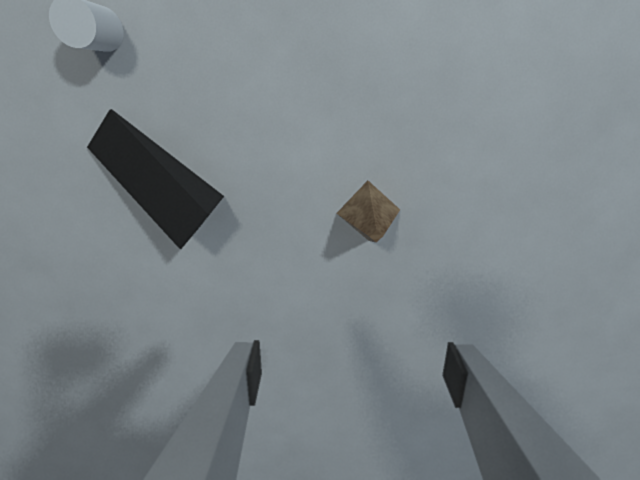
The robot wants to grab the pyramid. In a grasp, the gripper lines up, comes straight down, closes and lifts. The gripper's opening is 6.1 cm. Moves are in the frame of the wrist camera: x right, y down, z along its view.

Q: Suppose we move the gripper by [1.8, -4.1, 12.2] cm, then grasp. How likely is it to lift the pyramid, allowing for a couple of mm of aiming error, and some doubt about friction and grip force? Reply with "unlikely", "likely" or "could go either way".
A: unlikely

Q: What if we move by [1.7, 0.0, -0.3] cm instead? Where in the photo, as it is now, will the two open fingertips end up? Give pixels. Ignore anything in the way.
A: [310, 359] and [498, 361]

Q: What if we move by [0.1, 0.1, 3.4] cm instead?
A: [276, 334] and [420, 335]

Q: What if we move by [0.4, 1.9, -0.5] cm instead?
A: [271, 422] and [462, 424]

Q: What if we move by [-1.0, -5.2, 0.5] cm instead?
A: [234, 203] and [410, 204]
